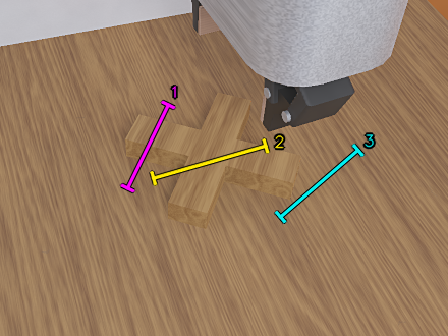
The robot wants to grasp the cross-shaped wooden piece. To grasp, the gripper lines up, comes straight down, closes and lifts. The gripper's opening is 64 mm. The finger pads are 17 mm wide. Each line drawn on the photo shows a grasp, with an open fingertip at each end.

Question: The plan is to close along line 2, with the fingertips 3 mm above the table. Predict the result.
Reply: It's held firmly, and lifts cleanly.
